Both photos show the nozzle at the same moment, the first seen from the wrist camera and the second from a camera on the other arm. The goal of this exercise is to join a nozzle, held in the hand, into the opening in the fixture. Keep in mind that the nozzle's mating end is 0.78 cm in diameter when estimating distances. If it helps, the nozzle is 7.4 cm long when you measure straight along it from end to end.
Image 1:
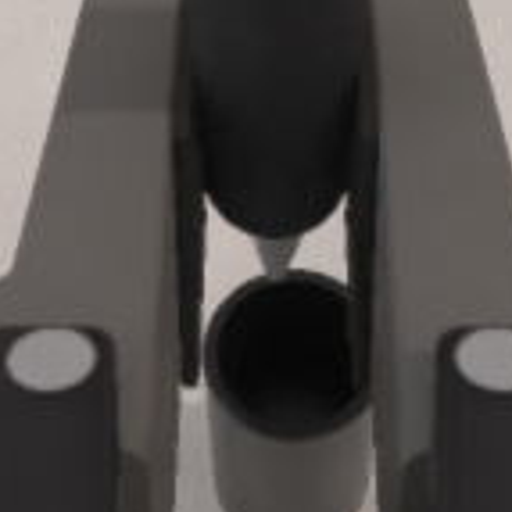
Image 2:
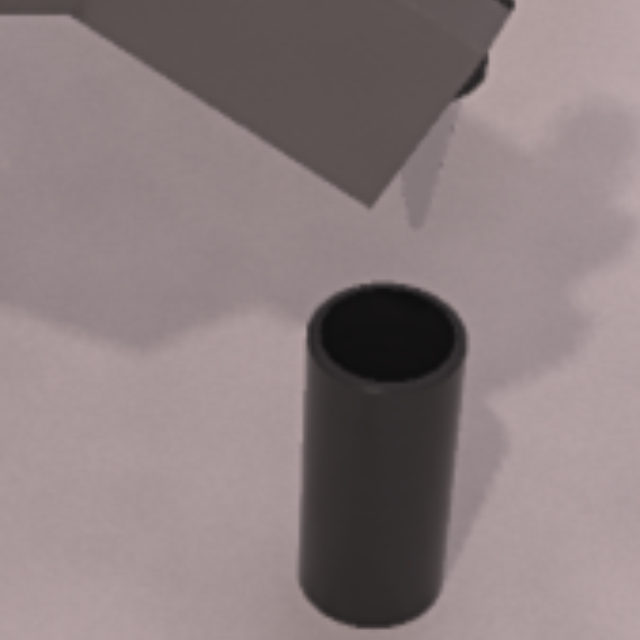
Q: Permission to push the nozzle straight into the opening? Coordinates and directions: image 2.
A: Yes. It's lined up and straight, so guide it straight in.
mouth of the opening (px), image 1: (293, 351)
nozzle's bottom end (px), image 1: (275, 273)
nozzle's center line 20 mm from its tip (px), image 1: (275, 166)
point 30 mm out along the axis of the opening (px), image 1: (297, 209)
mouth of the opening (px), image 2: (387, 334)
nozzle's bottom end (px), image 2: (416, 223)
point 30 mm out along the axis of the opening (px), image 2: (404, 96)
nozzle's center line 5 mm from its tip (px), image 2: (419, 183)
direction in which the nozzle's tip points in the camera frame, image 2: [-0.06, 0.62, 0.78]
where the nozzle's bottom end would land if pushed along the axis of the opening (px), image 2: (408, 329)
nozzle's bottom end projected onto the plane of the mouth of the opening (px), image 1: (275, 334)
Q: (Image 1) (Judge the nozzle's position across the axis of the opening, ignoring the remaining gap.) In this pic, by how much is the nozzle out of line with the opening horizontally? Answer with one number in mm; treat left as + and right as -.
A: +1.6 mm
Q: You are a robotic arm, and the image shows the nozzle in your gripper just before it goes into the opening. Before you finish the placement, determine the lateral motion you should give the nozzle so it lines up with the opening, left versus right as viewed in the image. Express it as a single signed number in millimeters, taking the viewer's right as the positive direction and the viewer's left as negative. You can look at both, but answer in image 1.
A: +1.6 mm
